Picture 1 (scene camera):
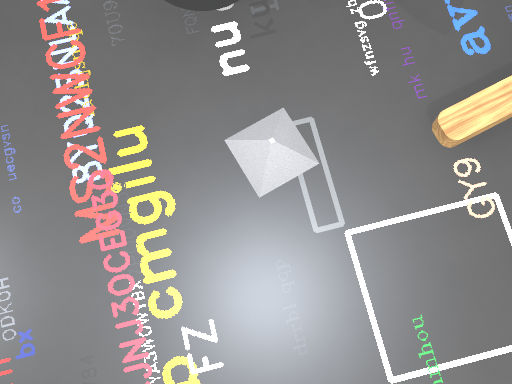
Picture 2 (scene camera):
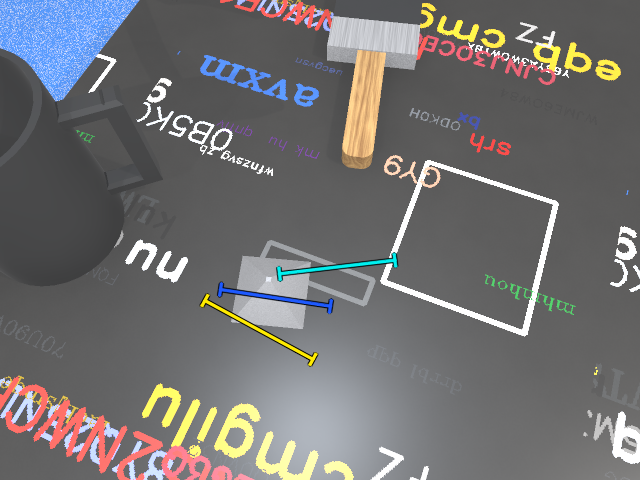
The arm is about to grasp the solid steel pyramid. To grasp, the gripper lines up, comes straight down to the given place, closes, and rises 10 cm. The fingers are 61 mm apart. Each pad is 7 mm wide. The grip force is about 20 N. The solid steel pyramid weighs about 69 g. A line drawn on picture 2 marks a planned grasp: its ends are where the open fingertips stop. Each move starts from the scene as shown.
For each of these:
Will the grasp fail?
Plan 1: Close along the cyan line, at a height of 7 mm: Yes
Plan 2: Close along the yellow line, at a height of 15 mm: Yes
